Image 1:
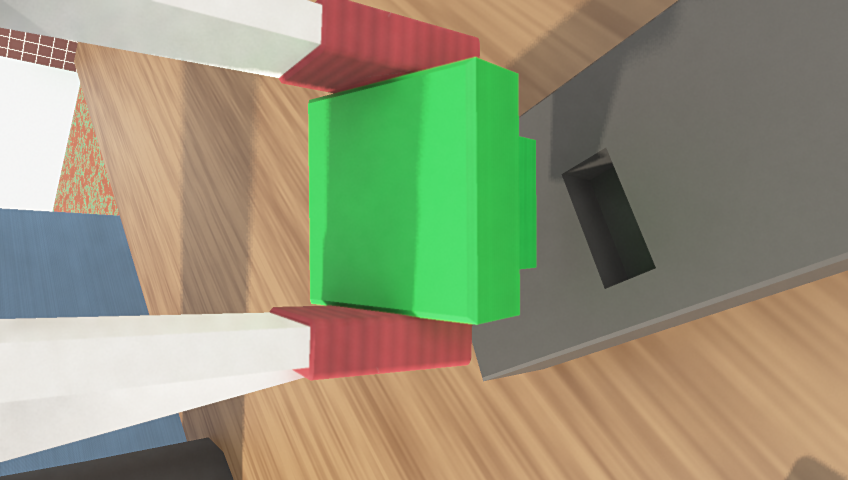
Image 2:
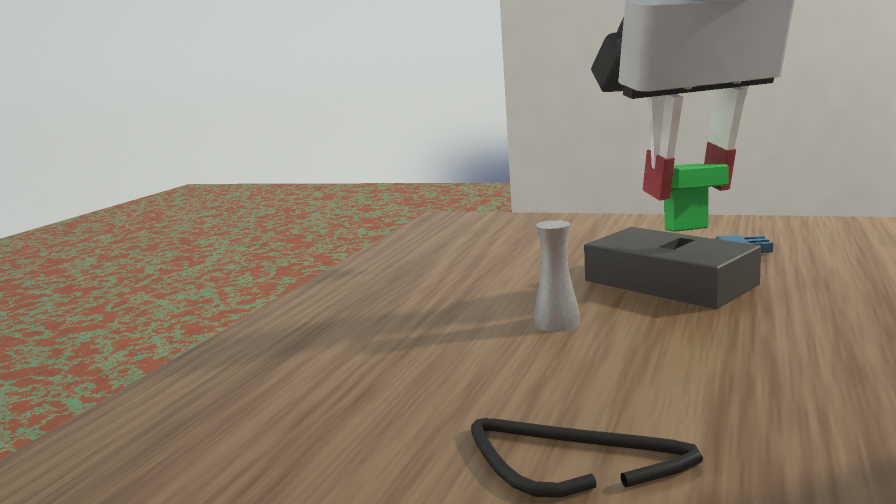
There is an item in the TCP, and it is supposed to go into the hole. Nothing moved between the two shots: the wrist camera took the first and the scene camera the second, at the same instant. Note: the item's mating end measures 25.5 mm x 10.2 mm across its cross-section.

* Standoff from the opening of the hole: 12.8 mm
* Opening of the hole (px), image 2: x=676, y=243
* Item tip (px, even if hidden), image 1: x=516, y=205

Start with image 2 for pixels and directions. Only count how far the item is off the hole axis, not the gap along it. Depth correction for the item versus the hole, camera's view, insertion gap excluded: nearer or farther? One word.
farther

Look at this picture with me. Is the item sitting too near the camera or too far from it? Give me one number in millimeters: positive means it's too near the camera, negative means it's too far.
+11.8 mm
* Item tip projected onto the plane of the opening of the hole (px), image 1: x=551, y=209
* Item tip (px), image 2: x=686, y=229
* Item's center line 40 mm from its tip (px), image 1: x=379, y=196
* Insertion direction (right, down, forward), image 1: [0.73, 0.04, 0.68]
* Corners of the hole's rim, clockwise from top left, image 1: x=561, y=174, x=606, y=147, x=656, y=268, x=604, y=289
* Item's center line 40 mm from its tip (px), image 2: x=685, y=166

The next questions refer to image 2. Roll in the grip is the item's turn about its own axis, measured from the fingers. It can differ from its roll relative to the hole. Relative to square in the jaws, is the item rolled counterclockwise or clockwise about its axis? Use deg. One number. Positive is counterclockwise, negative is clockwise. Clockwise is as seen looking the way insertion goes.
0.2

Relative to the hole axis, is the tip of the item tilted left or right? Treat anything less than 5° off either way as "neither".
neither
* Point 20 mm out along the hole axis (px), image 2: x=677, y=213

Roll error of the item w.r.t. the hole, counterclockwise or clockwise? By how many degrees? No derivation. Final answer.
Clockwise, 24.0°

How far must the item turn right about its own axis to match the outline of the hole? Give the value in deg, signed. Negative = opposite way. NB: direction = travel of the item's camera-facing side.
24.0
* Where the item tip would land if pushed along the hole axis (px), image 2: x=686, y=248

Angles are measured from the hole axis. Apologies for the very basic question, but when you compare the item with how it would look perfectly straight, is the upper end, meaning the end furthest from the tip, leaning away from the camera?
Yes
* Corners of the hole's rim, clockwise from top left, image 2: x=657, y=247, x=679, y=237, x=695, y=240, x=673, y=249

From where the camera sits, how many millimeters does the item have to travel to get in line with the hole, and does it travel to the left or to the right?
5.8 mm, to the left

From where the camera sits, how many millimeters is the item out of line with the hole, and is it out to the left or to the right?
5.8 mm, to the right
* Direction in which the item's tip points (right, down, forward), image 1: [0.66, -0.01, 0.75]
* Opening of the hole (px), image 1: x=605, y=217
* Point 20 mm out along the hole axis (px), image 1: x=549, y=210
